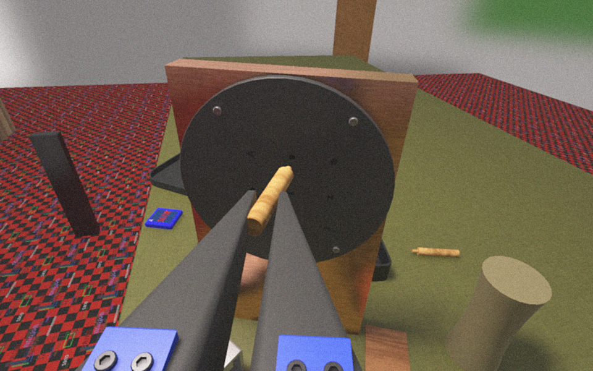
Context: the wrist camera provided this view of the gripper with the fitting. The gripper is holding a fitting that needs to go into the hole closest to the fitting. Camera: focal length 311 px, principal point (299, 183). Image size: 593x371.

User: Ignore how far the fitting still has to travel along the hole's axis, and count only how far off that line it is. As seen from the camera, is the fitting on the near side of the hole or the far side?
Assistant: near
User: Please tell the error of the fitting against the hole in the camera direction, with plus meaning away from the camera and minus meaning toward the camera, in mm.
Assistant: -2.8 mm
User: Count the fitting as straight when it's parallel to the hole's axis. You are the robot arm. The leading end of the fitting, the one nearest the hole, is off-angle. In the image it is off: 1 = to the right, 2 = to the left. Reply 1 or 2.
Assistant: 1
